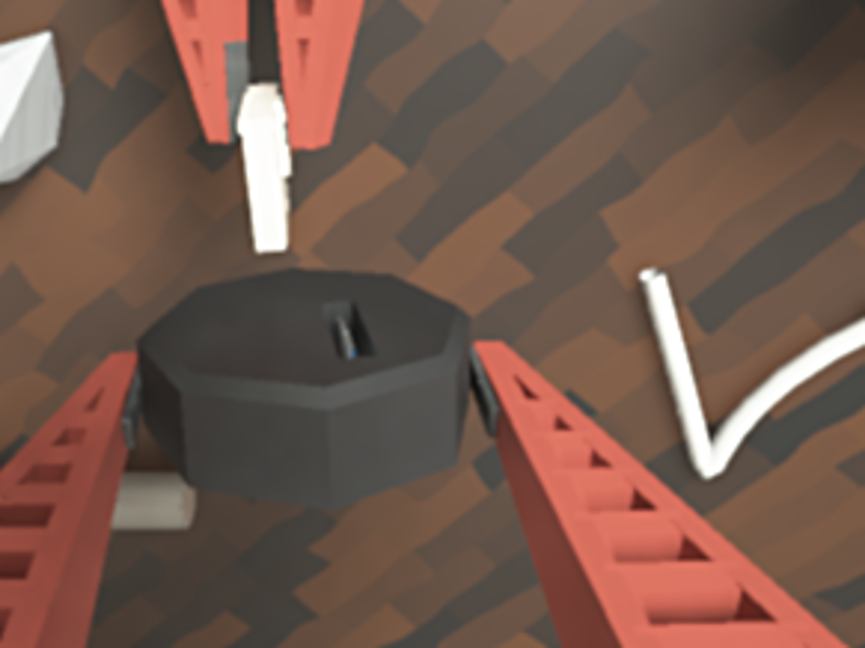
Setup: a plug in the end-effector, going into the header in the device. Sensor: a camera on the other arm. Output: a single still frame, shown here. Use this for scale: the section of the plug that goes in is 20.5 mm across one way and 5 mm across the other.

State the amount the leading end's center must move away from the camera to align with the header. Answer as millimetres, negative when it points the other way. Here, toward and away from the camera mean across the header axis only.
-29.4
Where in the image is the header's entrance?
(347, 327)
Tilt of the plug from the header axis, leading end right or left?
right
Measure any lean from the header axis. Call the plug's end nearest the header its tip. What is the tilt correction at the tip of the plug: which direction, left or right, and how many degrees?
Left, 2.9°
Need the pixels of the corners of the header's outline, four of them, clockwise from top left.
(320, 303), (353, 301), (378, 355), (339, 358)
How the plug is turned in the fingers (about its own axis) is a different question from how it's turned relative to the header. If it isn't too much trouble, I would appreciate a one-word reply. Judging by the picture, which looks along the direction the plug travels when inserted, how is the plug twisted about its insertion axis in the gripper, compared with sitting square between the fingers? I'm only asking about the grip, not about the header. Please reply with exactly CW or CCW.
CCW
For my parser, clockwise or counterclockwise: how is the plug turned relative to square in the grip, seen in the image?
counterclockwise
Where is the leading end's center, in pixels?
(273, 226)
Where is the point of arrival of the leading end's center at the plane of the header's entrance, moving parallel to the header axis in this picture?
(275, 266)
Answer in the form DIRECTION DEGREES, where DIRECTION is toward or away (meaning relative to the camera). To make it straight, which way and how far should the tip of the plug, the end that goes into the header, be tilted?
toward 8.5
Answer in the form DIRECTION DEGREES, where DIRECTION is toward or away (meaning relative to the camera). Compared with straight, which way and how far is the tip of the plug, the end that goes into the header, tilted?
away 8.5
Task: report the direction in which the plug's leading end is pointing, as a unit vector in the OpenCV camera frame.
[0.10, 0.92, 0.38]
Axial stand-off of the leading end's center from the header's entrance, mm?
7.6 mm
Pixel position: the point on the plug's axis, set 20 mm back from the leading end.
(261, 119)
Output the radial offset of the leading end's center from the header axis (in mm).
31.5 mm
